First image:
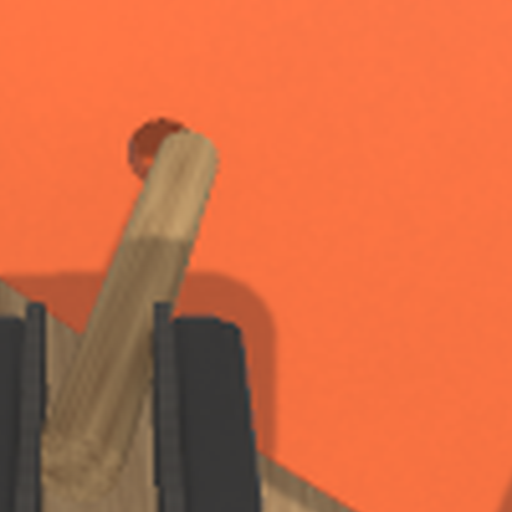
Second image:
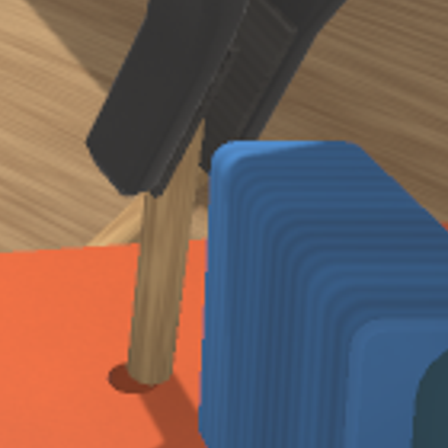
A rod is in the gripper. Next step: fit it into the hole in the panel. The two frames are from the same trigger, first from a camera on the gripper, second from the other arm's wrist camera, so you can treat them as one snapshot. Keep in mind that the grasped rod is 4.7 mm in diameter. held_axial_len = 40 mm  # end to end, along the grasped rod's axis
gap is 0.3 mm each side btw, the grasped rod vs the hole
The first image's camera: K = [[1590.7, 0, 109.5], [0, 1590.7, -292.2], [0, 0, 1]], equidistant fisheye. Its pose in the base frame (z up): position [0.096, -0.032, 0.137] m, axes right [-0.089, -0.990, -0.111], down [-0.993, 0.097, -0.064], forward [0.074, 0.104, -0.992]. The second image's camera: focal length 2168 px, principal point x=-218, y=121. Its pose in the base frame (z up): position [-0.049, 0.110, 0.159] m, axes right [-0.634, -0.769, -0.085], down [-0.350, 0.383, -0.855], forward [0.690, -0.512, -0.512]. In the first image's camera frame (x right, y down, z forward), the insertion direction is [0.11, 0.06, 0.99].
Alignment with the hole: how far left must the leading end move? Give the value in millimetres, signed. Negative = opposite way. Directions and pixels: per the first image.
2
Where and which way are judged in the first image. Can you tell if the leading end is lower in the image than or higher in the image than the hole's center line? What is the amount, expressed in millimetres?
0 mm
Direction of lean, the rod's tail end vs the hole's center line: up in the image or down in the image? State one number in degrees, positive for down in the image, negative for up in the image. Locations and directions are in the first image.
11.1
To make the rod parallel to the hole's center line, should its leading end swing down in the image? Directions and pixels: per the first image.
Yes
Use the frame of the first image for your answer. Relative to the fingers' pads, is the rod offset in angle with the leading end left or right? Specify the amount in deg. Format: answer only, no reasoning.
11.1° right
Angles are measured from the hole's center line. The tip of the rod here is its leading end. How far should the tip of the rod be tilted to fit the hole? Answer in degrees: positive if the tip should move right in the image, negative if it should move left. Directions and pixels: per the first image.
-4.4°
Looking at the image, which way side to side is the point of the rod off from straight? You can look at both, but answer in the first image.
Right
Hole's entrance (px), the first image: x=162, y=153
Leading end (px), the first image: x=187, y=159
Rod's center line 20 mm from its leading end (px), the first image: x=142, y=285
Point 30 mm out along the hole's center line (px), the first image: x=120, y=266
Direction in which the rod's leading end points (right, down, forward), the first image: [0.18, -0.13, 0.97]
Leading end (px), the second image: x=149, y=367
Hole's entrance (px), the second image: x=134, y=377
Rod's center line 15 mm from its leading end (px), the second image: x=161, y=266
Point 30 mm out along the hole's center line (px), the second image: x=133, y=127
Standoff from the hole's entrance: 1 mm
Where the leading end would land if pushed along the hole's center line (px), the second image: x=149, y=372
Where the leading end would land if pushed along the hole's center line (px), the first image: x=188, y=157
